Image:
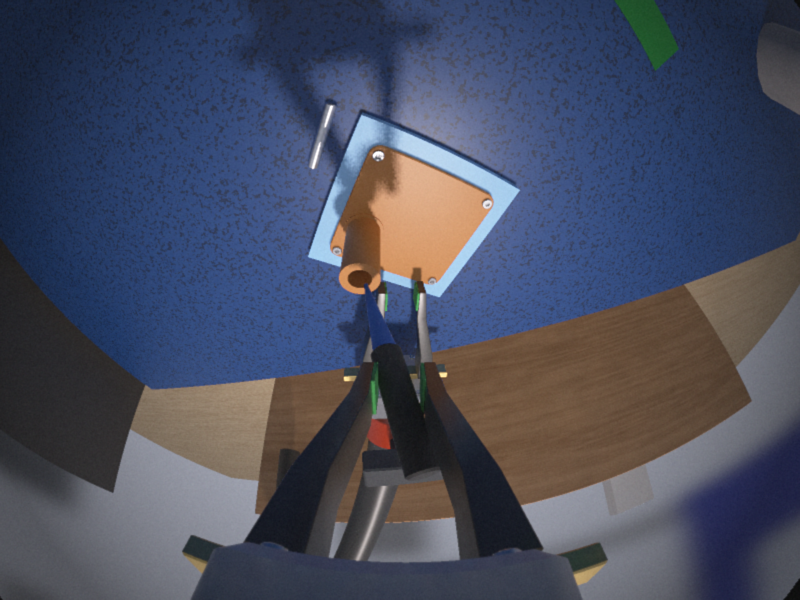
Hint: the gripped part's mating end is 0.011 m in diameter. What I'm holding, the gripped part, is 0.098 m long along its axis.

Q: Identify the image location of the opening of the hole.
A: [359, 279]
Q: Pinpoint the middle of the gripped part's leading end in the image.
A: [365, 284]
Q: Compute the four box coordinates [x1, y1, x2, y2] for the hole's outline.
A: [347, 269, 372, 288]
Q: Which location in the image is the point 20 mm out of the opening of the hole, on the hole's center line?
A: [357, 308]
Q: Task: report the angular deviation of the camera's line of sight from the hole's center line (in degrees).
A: 43
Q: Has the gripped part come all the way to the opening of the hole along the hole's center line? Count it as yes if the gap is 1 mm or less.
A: yes
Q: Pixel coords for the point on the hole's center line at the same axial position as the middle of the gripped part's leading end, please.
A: [359, 279]
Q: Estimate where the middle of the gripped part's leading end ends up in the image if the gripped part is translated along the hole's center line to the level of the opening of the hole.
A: [365, 284]
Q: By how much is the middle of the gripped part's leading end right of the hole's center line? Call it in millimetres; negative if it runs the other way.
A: 3.3
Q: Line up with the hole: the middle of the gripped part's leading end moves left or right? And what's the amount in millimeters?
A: 3.3 mm left
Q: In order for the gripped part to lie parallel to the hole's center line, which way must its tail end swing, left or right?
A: left
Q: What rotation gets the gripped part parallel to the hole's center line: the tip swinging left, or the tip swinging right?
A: right
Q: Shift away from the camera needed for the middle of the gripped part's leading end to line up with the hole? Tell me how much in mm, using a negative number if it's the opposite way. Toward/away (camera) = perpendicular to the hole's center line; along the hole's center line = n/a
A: -3.4
